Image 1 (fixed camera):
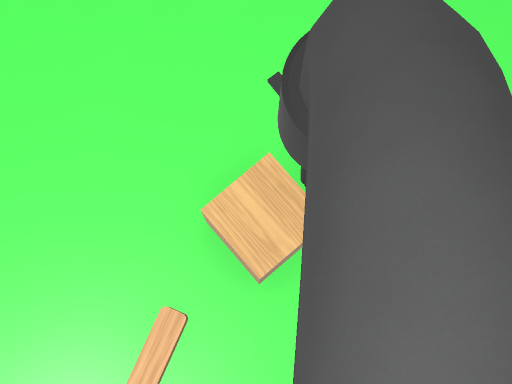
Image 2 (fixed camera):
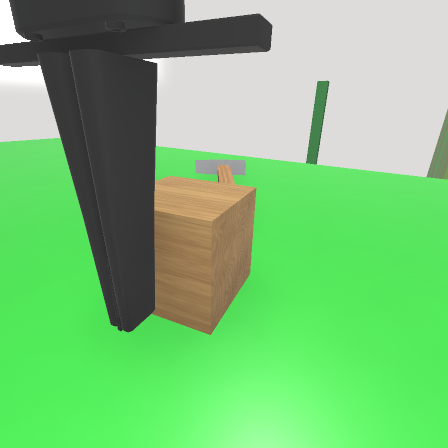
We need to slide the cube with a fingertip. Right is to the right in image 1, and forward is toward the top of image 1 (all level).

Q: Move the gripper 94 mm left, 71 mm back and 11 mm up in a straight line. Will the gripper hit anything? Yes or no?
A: Yes
